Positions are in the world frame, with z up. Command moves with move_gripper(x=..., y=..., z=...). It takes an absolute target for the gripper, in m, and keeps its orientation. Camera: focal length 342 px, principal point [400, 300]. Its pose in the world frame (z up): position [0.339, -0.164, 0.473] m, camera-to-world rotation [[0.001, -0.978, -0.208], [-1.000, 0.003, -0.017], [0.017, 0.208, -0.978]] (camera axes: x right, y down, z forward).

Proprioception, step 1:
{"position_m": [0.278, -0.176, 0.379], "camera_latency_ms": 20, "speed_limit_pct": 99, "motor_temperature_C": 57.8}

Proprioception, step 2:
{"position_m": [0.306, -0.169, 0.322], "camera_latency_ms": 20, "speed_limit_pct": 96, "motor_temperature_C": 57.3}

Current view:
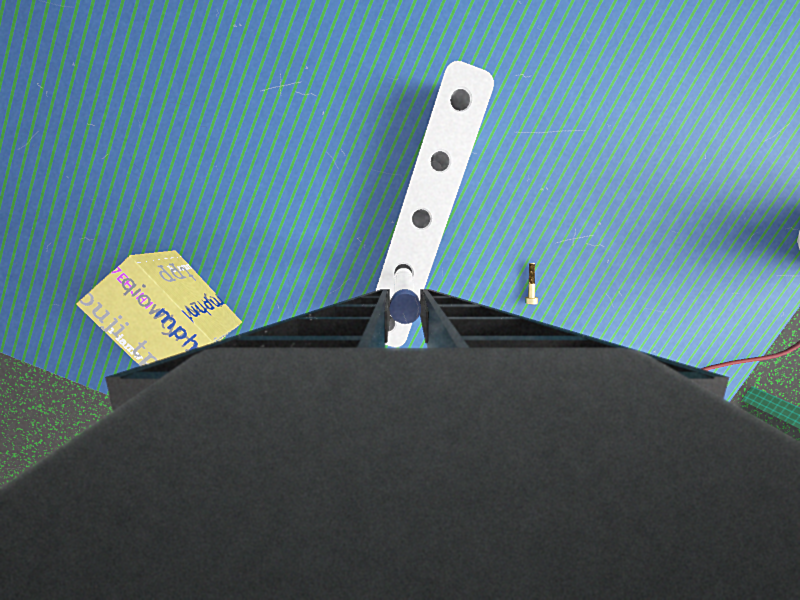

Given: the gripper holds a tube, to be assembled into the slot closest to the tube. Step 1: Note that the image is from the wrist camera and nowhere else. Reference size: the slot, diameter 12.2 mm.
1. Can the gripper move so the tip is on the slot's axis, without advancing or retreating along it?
move_gripper(x=0.307, y=-0.169, z=0.322)
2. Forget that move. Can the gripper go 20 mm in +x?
move_gripper(x=0.326, y=-0.169, z=0.322)
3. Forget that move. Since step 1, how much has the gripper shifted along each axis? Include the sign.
[0.028, 0.007, -0.057]
